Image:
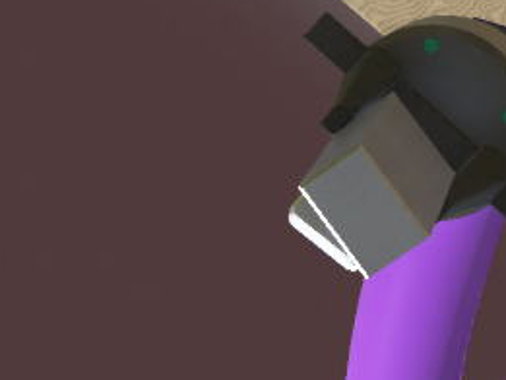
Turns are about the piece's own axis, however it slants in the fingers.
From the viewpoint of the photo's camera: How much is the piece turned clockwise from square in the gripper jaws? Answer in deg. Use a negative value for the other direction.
12
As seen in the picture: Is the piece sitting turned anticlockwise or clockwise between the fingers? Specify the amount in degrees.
clockwise, 12°
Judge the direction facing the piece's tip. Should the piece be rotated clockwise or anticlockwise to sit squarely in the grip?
anticlockwise
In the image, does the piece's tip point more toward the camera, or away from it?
toward
